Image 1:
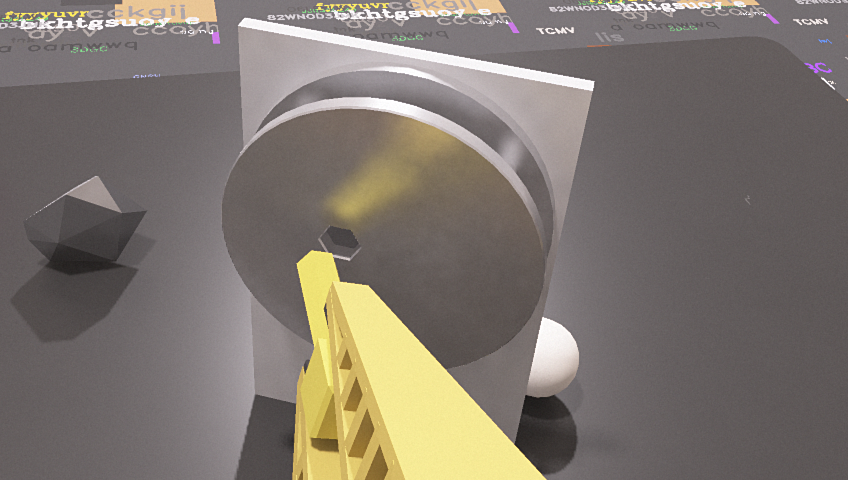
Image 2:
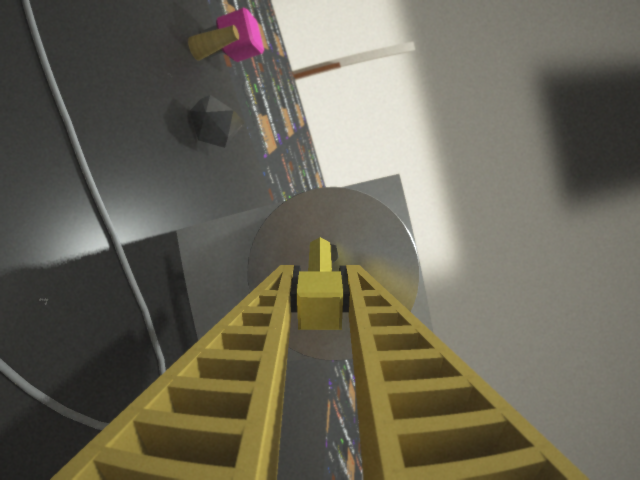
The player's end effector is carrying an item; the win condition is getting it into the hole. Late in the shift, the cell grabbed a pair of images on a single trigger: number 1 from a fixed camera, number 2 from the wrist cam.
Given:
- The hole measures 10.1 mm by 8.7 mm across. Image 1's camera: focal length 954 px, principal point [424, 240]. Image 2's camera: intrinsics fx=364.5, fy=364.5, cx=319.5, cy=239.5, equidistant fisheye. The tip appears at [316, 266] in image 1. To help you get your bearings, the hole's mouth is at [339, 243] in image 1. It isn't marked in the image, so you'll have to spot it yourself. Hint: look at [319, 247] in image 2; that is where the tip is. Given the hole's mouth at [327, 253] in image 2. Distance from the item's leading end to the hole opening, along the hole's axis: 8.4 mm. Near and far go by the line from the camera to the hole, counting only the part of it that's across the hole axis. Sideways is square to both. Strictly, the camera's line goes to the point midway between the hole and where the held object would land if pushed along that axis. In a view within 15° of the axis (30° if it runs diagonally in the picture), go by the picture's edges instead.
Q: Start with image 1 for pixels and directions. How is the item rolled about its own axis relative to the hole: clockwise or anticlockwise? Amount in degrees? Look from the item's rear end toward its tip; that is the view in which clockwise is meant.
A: 14 degrees clockwise
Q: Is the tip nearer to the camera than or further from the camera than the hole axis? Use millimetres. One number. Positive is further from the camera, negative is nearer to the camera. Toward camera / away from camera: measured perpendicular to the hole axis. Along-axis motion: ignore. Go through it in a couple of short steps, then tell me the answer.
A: Tip at [316, 266], hole at [339, 243]
Gap along the axis ≈ 8.4 mm
Pushed straight in, it lands at [327, 244]
Its miss has a component of 6.1 px further from the camera
Scale that way ≈ 3.1 px/mm
Offset = 6.1 / 3.1 = 2.0 mm
=> 2.0
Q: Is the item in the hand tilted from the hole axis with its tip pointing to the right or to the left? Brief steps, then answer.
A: Tip at [316, 266]
10 mm back along its center line: [323, 292]
If it were straight, that would be at [303, 293]
The difference has a component of 17.3 px to the right
At about 4.46 px/mm, that's 17.3 / 4.46 = 3.9 mm
Its rear end leans asin(3.9 / 10) = 23° that way, so its tip points to the left
=> left
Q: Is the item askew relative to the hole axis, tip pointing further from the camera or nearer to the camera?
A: further
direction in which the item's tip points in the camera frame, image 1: [-0.23, -0.57, 0.79]
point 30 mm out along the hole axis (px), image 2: [313, 254]
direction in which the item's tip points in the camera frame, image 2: [0.00, -0.38, 0.92]
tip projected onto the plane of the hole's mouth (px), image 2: [323, 247]
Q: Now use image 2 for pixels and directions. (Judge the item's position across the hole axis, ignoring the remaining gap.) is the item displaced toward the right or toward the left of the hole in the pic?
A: toward the left
